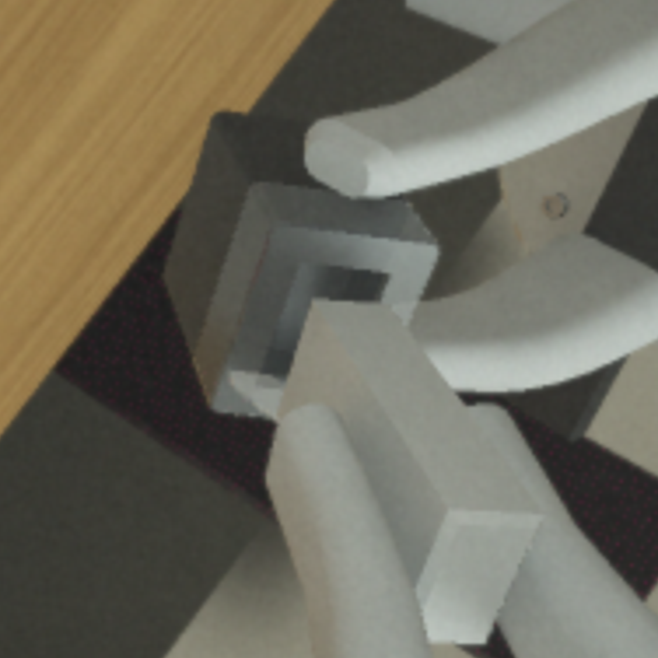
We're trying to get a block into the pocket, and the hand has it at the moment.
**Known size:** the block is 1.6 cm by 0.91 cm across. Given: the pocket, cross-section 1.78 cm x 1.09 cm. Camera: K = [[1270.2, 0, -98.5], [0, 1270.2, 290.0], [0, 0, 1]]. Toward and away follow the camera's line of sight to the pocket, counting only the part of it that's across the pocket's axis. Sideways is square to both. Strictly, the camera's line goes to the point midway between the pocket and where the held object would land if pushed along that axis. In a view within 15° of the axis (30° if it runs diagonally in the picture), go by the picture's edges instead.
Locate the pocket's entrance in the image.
(321, 331)
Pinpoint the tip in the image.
(328, 356)
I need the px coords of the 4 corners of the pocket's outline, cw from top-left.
(300, 261), (391, 273), (340, 396), (254, 386)
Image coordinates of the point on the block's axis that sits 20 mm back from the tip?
(394, 462)
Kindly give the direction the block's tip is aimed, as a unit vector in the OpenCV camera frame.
[-0.05, -0.50, 0.86]
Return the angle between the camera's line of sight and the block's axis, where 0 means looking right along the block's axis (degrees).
39.2
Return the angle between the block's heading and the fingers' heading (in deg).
5.4
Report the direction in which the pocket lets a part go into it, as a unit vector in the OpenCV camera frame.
[-0.01, -0.53, 0.85]
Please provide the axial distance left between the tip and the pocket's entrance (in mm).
2.7
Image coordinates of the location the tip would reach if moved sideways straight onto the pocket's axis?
(328, 344)
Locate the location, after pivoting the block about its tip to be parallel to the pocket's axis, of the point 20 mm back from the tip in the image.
(386, 467)
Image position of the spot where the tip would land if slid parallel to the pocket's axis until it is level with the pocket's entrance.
(322, 343)
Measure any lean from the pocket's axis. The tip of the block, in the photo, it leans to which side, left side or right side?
left
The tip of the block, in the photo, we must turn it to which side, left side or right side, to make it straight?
right
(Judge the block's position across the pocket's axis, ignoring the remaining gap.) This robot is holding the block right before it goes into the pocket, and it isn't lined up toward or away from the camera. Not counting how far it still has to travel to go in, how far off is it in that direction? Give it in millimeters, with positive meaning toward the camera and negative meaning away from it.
-1.6 mm
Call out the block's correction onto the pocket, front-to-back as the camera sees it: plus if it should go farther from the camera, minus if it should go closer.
-1.6 mm
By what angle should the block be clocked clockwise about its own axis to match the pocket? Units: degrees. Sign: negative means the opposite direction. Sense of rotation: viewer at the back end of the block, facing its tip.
+2.3
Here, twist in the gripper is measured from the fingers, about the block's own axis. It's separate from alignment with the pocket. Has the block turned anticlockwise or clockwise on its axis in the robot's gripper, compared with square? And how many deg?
6.0 degrees clockwise
